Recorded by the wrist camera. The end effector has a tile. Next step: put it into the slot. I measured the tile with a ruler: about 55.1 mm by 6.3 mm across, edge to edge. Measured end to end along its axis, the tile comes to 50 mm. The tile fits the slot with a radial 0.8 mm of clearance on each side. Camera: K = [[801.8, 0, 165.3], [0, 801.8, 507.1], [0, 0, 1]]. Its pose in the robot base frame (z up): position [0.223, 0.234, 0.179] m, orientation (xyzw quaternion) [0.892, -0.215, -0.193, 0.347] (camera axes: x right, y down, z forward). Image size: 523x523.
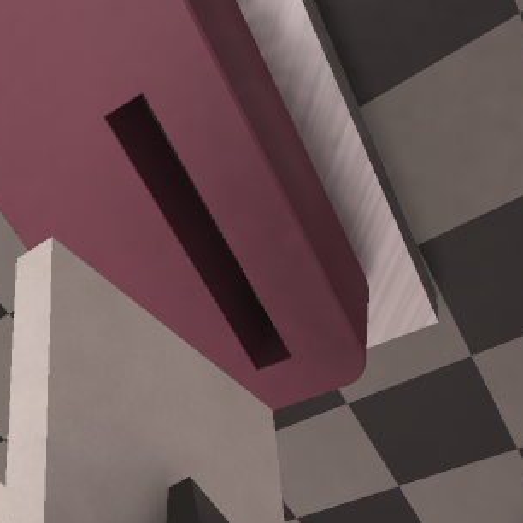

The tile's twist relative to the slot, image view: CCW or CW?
CCW
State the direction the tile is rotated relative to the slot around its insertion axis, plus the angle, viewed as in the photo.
counterclockwise, 3.5°
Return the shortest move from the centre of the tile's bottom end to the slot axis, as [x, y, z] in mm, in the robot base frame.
[-0.8, -2.6, 0.0]
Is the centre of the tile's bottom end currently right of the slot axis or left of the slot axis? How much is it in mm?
1.4 mm left
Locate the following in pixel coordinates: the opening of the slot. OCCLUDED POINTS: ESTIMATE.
(206, 248)
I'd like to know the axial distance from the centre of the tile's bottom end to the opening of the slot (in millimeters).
36.1
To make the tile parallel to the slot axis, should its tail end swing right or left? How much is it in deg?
17.7° left
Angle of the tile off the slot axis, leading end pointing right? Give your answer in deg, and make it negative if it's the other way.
-17.7
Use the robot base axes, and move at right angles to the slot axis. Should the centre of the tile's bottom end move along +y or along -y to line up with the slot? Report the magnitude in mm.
2.6 mm -y
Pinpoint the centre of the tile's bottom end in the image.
(164, 345)
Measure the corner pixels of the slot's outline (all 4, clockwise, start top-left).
(104, 117), (142, 93), (291, 357), (256, 370)
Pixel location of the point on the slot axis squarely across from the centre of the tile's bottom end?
(168, 359)
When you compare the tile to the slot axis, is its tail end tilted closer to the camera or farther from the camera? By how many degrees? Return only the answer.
16.7° farther
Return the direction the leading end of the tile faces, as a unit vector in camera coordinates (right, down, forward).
[-0.04, -0.91, 0.41]
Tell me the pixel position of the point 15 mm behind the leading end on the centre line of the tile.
(167, 430)
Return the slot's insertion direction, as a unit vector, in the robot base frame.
[0.00, 0.00, -1.00]
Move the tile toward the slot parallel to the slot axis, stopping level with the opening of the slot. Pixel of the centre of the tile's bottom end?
(202, 234)
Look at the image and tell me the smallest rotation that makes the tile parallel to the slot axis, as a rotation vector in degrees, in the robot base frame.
[-24, 0, 0]
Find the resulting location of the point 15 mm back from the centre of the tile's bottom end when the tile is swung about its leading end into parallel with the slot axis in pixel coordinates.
(143, 405)
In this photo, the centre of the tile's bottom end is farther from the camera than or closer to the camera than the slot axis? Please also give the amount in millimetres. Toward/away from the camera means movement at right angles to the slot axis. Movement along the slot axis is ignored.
2.3 mm closer
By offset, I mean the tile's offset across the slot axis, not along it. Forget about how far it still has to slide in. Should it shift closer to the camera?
No
